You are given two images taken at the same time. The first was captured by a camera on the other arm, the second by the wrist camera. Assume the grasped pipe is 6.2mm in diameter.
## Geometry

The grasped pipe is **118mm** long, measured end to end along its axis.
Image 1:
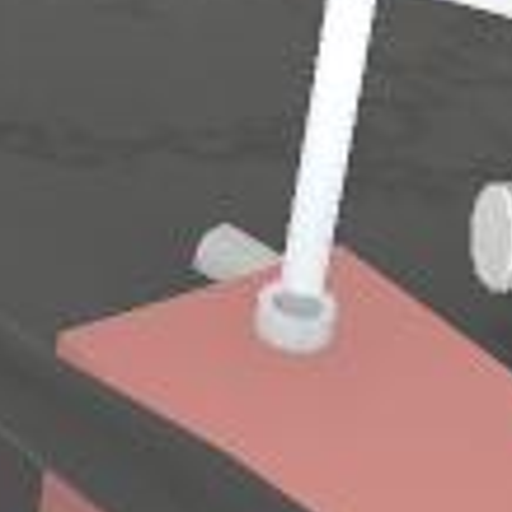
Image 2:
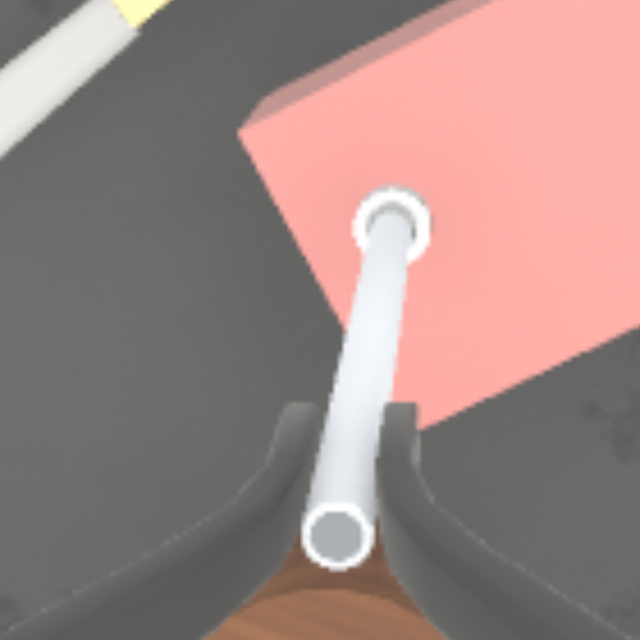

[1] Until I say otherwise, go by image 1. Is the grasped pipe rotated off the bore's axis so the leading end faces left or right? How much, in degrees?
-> 0°
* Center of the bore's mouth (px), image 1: (298, 301)
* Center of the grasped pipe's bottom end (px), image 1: (301, 283)
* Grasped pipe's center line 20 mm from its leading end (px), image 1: (323, 161)
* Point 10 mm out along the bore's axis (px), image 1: (309, 242)
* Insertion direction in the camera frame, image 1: [-0.03, 0.83, 0.56]
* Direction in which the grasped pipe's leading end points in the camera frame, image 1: [-0.03, 0.83, 0.56]
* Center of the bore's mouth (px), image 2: (392, 228)
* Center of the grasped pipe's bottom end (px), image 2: (390, 233)
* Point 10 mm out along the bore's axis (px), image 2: (389, 243)
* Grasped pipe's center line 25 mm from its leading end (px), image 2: (383, 274)
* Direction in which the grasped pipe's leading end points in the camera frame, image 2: [-0.01, -0.36, 0.93]
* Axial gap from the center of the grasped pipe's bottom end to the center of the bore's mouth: 3 mm
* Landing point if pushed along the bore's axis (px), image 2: (391, 228)
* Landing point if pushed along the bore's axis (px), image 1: (298, 301)
